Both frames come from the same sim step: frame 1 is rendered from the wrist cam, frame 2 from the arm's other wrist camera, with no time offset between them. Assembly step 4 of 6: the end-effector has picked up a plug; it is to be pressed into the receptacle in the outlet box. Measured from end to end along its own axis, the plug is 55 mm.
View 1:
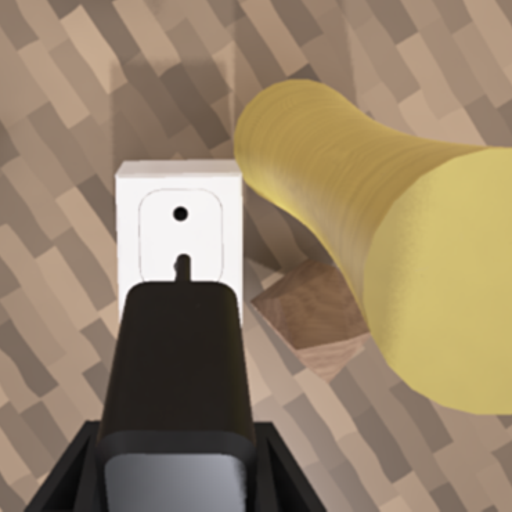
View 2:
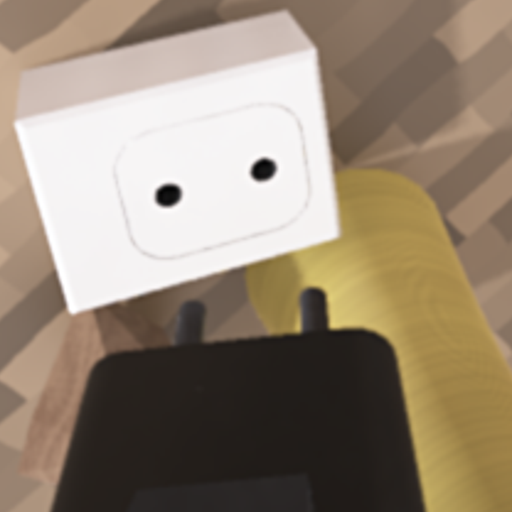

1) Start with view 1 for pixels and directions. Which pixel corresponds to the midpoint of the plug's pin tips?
(184, 286)
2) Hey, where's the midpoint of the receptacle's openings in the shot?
(180, 240)
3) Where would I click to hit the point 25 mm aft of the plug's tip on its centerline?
(182, 367)
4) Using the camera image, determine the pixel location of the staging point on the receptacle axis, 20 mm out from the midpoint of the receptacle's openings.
(180, 266)
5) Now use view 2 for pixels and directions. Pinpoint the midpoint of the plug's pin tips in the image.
(252, 302)
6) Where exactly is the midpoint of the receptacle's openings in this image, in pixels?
(216, 182)
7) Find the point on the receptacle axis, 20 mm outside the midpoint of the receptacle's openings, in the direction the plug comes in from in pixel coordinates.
(237, 247)
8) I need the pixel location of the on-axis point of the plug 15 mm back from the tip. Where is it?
(250, 379)
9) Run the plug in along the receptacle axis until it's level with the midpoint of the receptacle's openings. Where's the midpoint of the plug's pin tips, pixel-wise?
(215, 188)
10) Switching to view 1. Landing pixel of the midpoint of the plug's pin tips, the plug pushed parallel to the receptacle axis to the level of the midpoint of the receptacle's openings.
(184, 241)
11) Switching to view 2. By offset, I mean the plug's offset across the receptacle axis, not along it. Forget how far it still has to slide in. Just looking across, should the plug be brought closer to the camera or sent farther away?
closer
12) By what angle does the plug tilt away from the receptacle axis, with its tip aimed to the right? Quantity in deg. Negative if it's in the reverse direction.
14
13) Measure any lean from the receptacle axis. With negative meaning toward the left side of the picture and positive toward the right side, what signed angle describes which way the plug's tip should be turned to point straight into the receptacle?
-14°
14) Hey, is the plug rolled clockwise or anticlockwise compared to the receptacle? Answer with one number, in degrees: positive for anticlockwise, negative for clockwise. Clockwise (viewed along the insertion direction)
0
